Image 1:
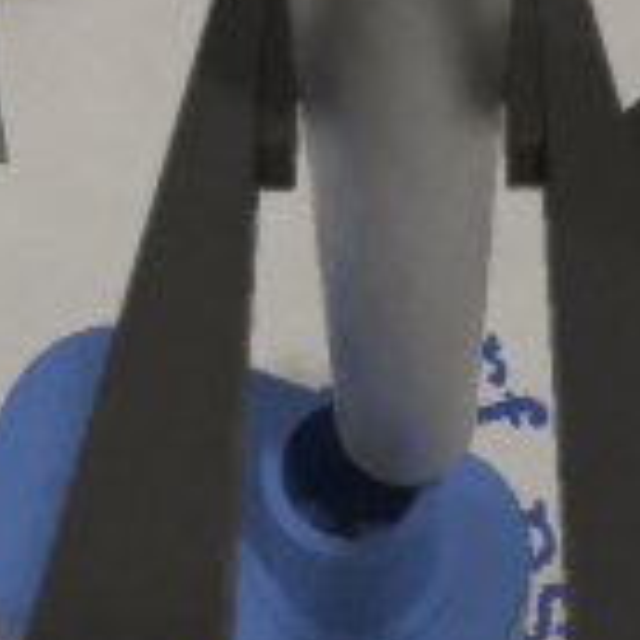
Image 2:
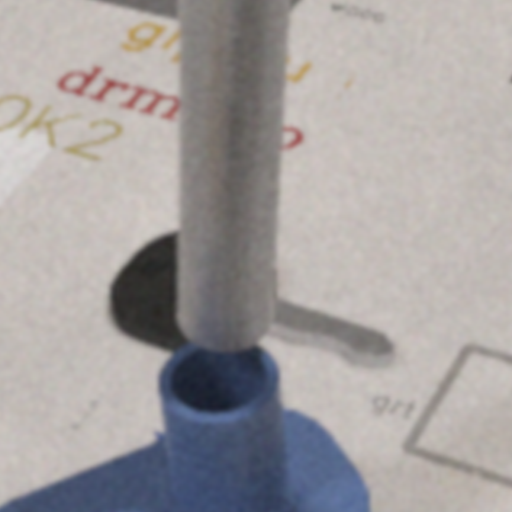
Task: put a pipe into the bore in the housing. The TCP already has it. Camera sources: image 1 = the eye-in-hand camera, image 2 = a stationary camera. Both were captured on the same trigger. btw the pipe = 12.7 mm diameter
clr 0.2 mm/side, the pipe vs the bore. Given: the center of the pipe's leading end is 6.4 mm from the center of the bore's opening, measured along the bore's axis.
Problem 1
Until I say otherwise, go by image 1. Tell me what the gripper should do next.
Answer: Swing the pipe's rear end 8° away from the camera, pivoting on its tip. Shift the pipe 5 mm left and 2 mm toward the camera. Then guide it straight in.
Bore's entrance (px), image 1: (352, 467)
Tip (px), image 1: (406, 412)
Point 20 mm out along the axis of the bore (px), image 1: (348, 378)
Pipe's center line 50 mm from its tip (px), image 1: (403, 237)
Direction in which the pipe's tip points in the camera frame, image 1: [-0.01, 0.48, 0.88]
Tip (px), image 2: (225, 315)
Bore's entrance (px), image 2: (218, 378)
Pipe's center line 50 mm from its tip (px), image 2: (233, 32)
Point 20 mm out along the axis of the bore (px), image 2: (204, 267)
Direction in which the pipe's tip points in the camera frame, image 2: [-0.03, 0.71, 0.70]
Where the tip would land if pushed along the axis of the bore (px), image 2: (229, 349)
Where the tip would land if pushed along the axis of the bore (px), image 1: (406, 440)
